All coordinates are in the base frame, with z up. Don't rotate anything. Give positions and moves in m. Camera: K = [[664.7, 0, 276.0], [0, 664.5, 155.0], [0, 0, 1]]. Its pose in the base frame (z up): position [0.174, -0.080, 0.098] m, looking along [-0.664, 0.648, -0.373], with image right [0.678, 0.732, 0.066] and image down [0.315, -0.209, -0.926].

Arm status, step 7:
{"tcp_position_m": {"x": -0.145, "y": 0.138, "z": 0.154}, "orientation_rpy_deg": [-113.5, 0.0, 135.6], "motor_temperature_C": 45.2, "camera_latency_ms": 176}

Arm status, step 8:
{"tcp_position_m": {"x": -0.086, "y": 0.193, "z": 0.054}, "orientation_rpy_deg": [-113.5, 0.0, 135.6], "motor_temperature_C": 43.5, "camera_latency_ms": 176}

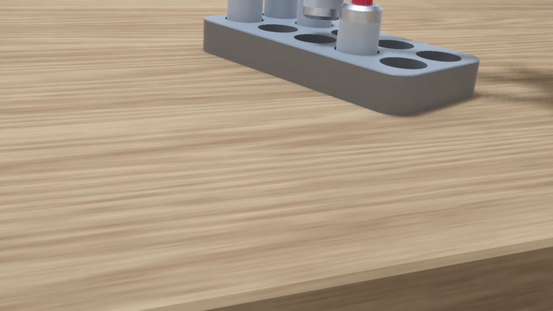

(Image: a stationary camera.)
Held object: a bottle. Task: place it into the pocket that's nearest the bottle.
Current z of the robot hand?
0.054 m
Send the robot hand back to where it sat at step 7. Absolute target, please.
{"x": -0.145, "y": 0.138, "z": 0.154}
